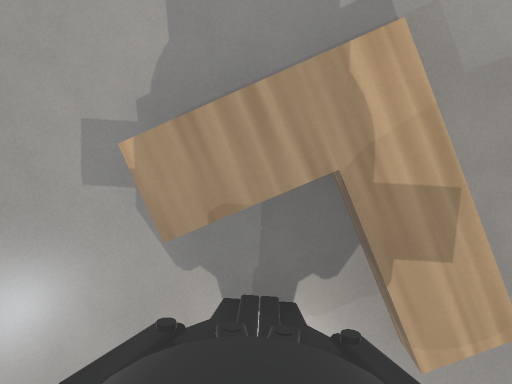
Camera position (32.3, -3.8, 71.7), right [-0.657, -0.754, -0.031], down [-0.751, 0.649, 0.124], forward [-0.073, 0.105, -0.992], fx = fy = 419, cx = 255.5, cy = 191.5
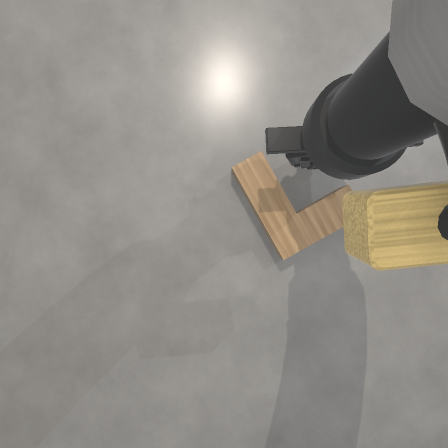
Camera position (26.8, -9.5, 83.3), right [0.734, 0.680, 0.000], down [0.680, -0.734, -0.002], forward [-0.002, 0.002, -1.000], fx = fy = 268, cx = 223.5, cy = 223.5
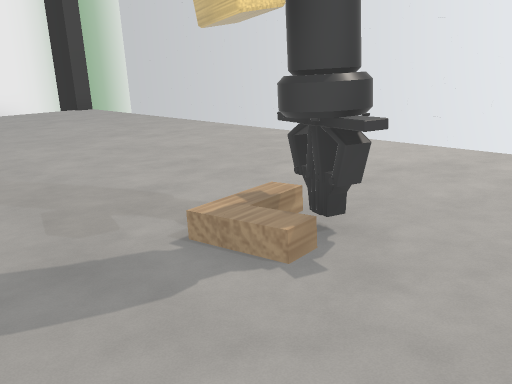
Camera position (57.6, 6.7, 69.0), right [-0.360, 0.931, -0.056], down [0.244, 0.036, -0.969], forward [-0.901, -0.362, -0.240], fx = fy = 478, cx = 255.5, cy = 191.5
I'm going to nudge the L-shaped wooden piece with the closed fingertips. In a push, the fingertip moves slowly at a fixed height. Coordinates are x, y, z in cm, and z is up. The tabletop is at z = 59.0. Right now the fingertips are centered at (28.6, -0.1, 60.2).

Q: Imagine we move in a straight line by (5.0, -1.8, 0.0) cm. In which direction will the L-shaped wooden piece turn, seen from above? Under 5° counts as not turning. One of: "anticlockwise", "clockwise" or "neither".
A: clockwise

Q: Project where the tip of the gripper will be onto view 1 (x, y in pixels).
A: (188, 149)

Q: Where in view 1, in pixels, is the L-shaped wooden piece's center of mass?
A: (340, 183)

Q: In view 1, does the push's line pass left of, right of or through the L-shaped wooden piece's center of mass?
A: Left of it
